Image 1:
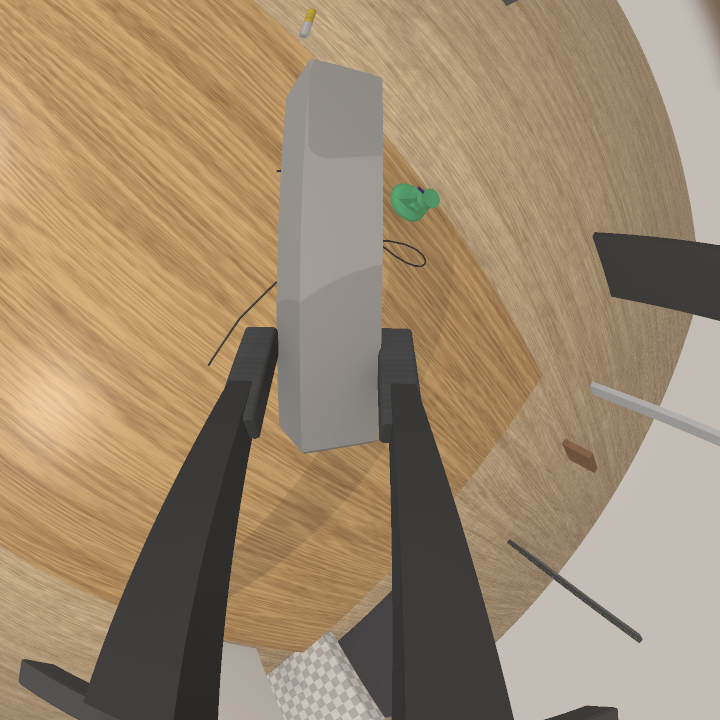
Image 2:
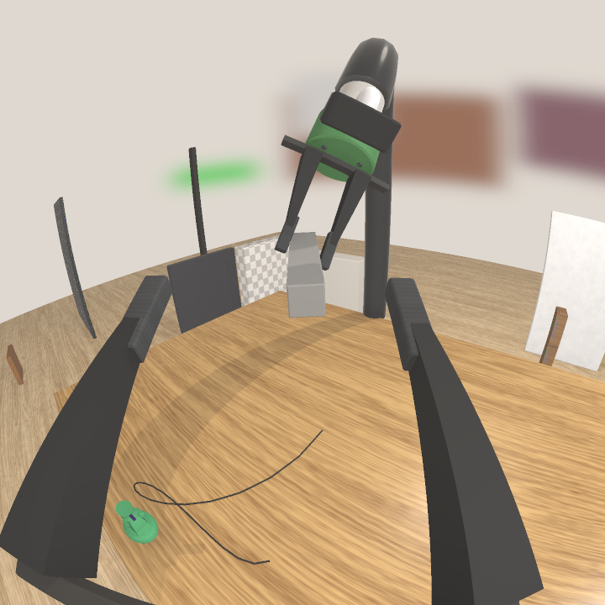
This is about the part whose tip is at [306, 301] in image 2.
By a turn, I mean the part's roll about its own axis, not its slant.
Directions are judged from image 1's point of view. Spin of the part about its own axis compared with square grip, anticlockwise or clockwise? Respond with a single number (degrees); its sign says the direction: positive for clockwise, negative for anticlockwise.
27.2
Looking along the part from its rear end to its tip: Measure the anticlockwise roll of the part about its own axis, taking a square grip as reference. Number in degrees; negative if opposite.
-27.2
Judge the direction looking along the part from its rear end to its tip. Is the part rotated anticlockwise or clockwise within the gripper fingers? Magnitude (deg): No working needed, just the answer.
27.2° clockwise
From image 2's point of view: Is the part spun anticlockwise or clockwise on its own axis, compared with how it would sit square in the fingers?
anticlockwise
